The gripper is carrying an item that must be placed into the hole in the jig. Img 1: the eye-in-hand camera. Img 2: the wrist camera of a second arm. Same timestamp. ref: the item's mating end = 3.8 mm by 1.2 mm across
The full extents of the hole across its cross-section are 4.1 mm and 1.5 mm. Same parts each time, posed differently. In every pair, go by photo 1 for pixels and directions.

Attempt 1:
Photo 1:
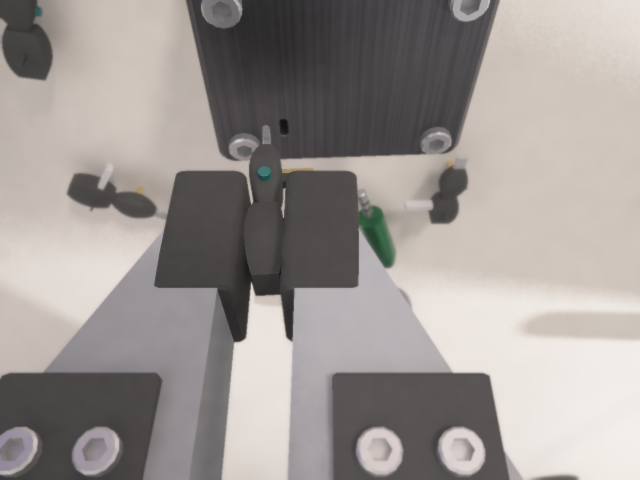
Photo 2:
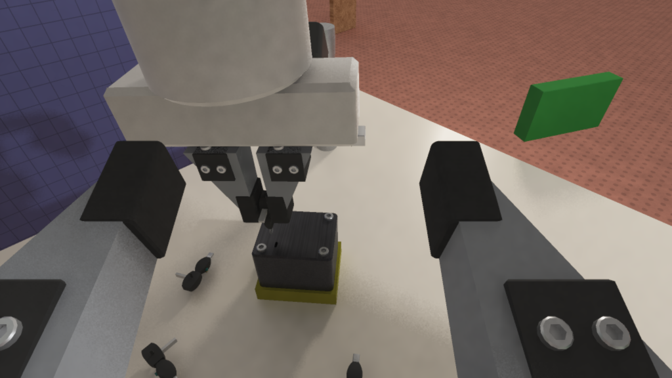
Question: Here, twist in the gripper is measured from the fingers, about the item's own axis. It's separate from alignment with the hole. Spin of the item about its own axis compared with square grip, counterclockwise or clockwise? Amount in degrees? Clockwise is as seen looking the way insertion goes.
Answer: 0°
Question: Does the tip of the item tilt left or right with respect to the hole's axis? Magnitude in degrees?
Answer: left, 1°
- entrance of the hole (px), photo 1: (283, 127)
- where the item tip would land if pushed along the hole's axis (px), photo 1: (267, 110)
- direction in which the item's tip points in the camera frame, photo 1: [-0.06, -0.82, 0.57]

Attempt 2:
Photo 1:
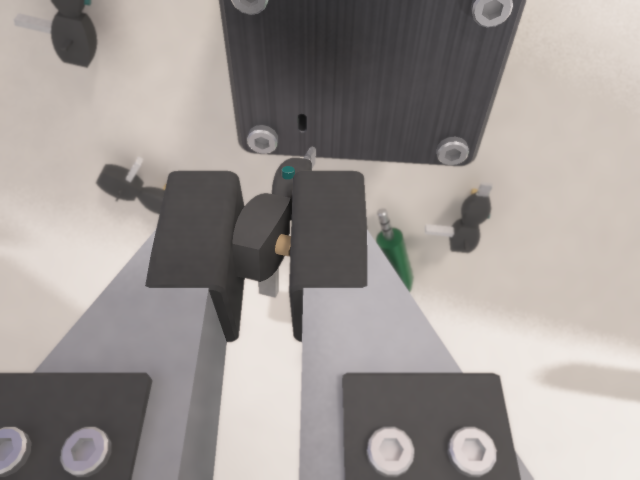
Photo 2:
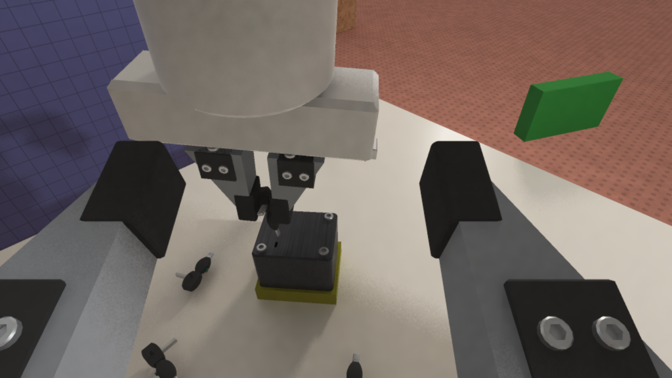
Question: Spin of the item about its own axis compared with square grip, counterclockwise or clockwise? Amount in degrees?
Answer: clockwise, 3°
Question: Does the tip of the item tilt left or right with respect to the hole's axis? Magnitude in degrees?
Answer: right, 14°
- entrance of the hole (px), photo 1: (302, 123)
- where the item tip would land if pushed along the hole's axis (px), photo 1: (316, 124)
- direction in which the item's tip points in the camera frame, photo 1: [0.28, -0.60, 0.75]

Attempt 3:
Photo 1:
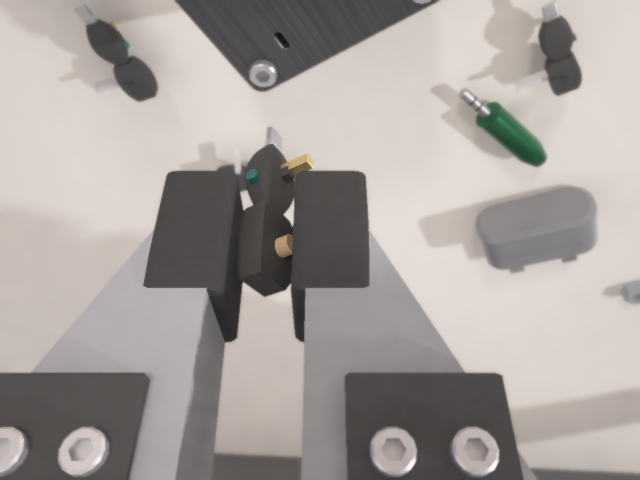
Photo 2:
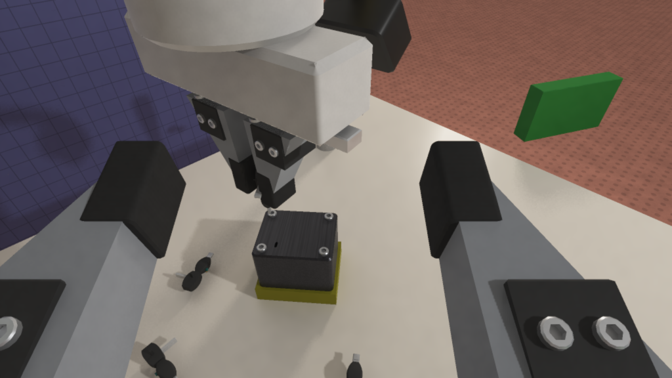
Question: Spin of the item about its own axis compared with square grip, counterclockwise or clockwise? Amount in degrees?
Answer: counterclockwise, 32°
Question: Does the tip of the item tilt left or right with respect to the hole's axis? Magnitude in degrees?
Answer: 0°
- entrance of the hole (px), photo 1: (282, 40)
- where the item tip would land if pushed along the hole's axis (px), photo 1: (282, 40)
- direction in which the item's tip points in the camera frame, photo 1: [0.00, -0.81, 0.58]
